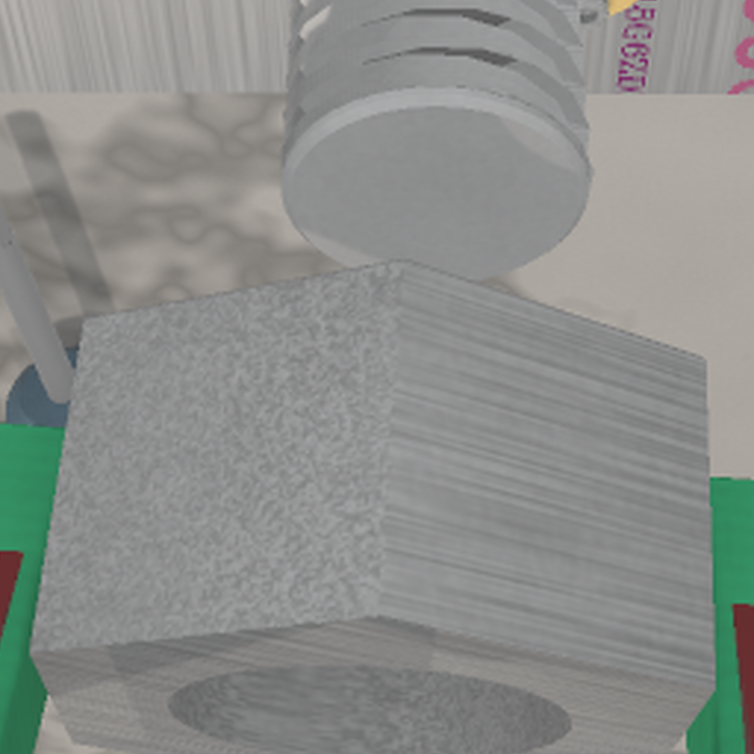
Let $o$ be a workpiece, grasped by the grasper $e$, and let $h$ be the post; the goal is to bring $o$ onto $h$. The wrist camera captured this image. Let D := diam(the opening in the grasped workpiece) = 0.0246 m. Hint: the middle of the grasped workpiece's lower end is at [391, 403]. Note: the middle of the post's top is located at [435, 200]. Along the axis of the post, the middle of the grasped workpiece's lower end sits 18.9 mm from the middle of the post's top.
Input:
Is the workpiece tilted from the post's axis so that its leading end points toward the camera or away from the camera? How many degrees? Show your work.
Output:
If it were straight, the workpiece would be seen about 59° from end-on
It's seen about 68° from end-on
Its back end leans 68 - 59 = 9° away from the camera, so its leading end points toward the camera
So: toward, 9 deg
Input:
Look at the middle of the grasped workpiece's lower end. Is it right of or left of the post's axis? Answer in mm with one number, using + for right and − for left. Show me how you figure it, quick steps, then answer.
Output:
Leading end at [391, 403], post at [435, 200]
Gap along the axis ≈ 18.9 mm
Pushed straight on, it lands at [395, 180]
Its miss has a component of 40.1 px left
Scale that way ≈ 13.52 px/mm
Offset = 40.1 / 13.52 = 3.0 mm
So: -3.0
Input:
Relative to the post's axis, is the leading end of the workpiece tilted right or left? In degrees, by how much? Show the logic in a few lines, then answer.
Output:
Leading end at [391, 403]
20 mm back along its center line: [371, 711]
If it were straight, that would be at [386, 694]
The difference has a component of 15.9 px left
At about 16.59 px/mm, that's 15.9 / 16.59 = 1.0 mm
Its back end leans asin(1.0 / 20) = 3° that way, so its leading end points right
So: right, 3 deg
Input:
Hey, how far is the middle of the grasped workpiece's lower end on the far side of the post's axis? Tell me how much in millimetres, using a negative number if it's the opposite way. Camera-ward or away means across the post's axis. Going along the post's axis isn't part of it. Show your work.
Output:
Leading end at [391, 403], post at [435, 200]
Gap along the axis ≈ 18.9 mm
Pushed straight on, it lands at [395, 180]
Its miss has a component of 20.1 px toward the camera
Scale that way ≈ 8.27 px/mm
Offset = 20.1 / 8.27 = 2.4 mm
So: -2.4
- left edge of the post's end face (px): [289, 199]
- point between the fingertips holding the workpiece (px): [386, 504]
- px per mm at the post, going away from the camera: 8.2
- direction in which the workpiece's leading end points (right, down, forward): [0.03, -0.84, 0.54]
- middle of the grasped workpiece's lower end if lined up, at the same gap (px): [435, 422]
